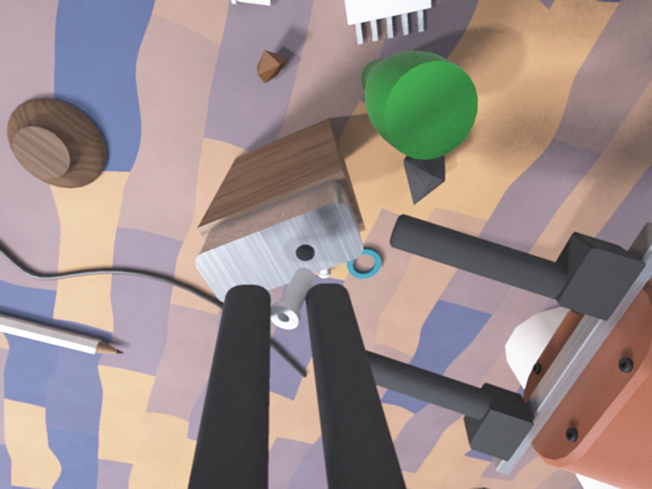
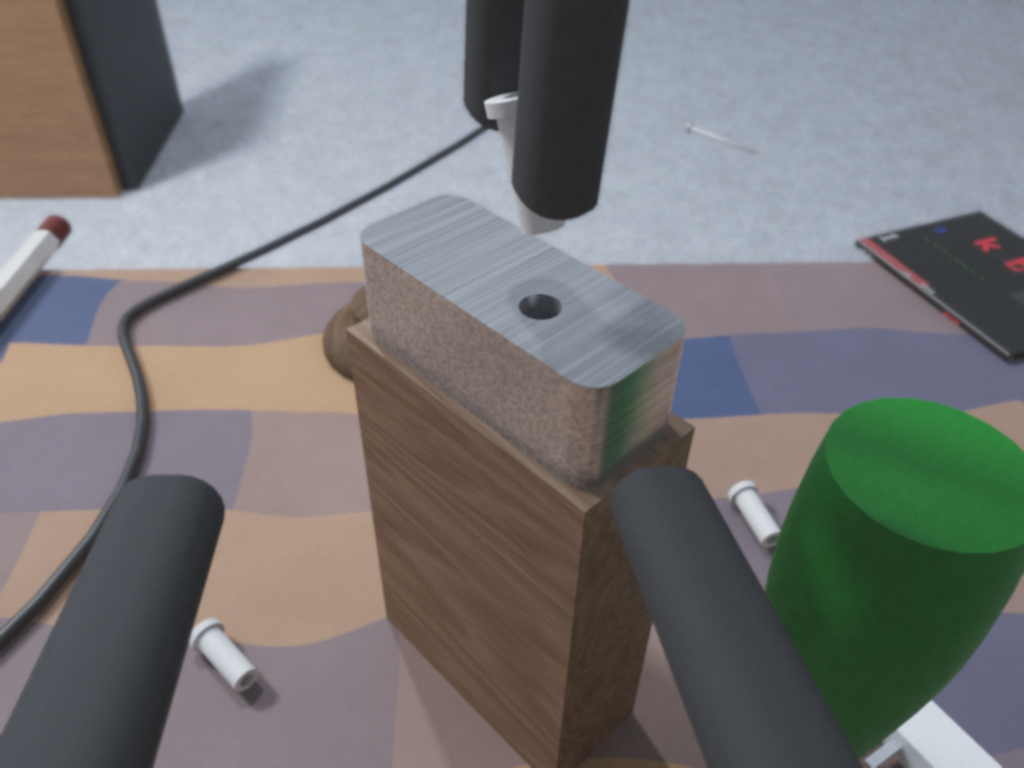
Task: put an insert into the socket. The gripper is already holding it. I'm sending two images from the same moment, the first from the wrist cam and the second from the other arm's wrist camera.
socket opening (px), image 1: (305, 252)
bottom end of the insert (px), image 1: (305, 275)
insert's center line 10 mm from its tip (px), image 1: (294, 297)
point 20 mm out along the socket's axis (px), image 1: (305, 286)
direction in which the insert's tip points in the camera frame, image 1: [0.28, -0.57, 0.77]
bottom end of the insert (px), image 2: (543, 227)
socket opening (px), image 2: (540, 306)
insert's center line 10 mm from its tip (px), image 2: (529, 158)
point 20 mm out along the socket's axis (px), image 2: (545, 189)
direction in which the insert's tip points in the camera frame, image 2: [0.21, 0.88, 0.42]
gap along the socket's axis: 14.0 mm
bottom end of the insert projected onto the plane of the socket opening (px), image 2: (539, 306)
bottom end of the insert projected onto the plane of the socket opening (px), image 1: (305, 253)
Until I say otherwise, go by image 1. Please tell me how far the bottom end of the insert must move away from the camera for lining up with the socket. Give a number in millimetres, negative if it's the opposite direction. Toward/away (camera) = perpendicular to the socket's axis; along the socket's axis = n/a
-0.1
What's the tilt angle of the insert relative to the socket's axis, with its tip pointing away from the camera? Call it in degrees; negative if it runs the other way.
-7
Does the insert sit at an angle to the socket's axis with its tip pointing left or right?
right
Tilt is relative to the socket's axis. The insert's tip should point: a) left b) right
a
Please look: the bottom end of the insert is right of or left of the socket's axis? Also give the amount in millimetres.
0.0 mm
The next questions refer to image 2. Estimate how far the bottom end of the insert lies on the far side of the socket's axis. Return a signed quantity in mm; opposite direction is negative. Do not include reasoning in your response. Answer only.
0.0
